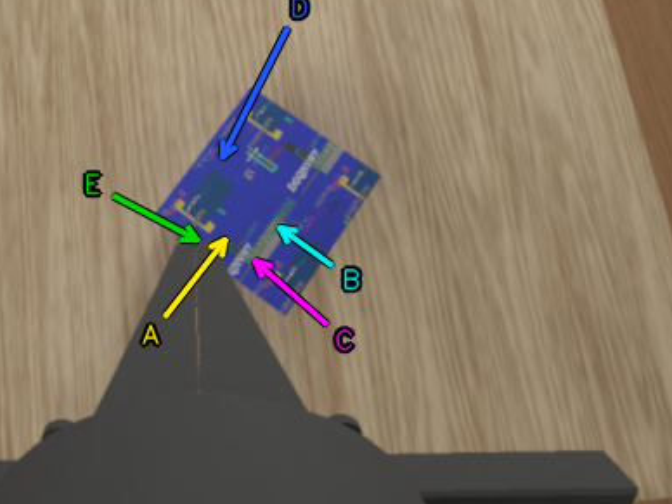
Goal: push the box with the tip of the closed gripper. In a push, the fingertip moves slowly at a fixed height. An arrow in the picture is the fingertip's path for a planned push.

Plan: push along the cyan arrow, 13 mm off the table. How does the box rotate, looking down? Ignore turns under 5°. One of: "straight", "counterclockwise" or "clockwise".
straight
